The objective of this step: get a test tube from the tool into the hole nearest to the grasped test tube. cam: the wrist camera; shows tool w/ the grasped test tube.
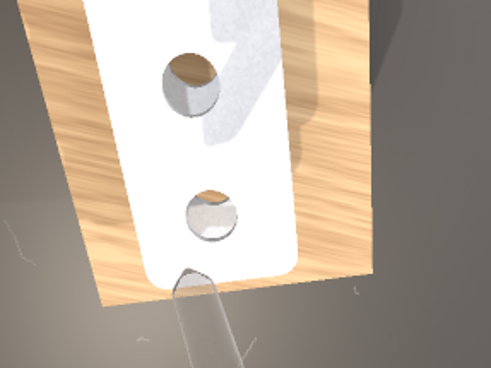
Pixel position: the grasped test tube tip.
(188,272)
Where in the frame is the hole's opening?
(211,216)
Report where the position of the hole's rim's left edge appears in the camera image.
(185,214)
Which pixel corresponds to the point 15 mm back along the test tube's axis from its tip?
(201,316)
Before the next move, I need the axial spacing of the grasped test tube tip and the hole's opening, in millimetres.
24.8
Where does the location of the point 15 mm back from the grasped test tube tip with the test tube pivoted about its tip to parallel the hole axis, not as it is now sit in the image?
(184,313)
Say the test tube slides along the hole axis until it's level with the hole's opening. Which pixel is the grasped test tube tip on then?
(192,218)
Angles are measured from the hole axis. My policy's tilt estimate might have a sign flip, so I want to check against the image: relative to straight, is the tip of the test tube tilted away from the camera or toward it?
The tip is tilted toward the camera.
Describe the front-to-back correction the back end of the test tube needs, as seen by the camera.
Leaning toward the camera
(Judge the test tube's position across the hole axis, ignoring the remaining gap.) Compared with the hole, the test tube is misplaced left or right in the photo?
Left
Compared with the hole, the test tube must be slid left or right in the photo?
Right
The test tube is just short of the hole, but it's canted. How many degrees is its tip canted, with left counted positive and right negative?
+11.4°
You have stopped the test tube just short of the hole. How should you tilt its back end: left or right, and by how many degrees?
Left, 11.4°
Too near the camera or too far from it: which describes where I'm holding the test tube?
Too far from it.
